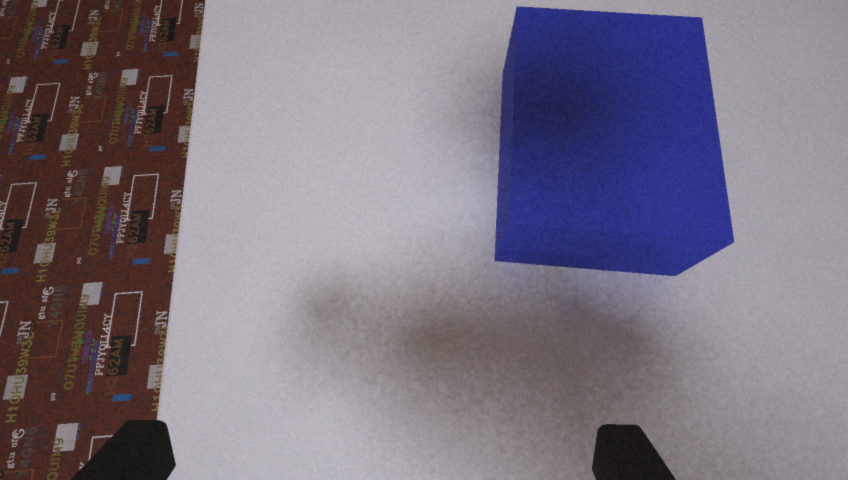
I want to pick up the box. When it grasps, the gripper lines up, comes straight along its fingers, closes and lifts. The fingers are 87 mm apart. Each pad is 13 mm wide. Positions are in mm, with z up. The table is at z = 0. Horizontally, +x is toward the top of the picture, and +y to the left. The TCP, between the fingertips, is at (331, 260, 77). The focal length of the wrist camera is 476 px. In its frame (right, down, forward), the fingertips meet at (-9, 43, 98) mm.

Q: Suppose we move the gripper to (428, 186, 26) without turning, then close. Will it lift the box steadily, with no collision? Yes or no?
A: Yes

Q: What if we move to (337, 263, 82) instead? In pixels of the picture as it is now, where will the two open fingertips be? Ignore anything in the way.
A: (147, 416) and (582, 420)

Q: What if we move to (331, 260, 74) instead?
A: (177, 444) and (590, 449)

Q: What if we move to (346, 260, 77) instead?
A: (184, 371) and (585, 374)
